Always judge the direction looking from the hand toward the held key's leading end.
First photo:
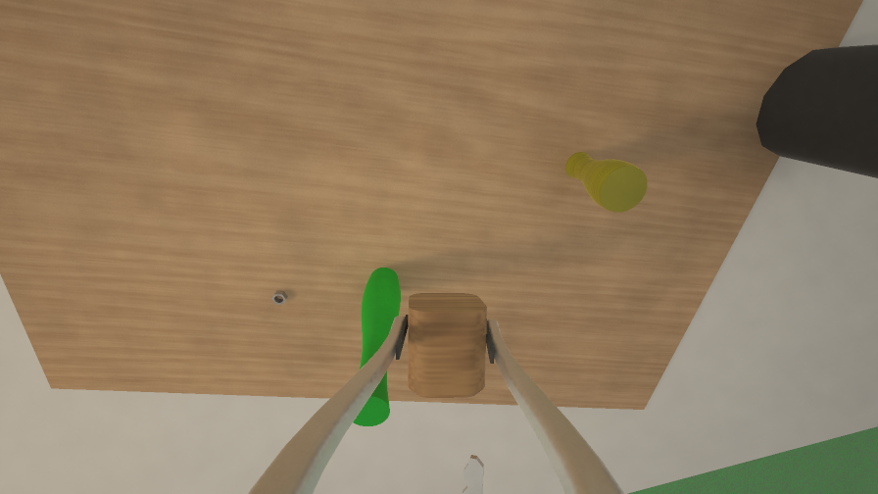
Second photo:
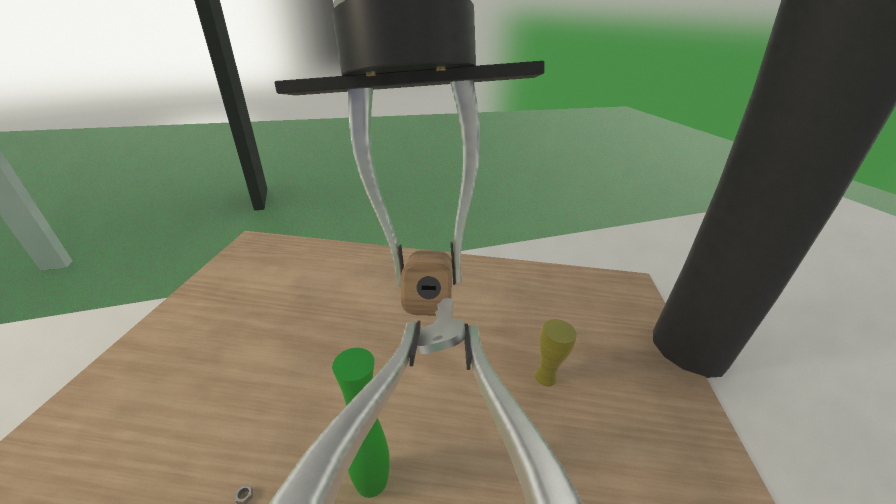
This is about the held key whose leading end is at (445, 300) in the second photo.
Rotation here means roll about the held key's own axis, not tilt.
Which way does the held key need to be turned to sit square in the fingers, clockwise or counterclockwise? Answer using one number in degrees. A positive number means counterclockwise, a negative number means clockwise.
-20
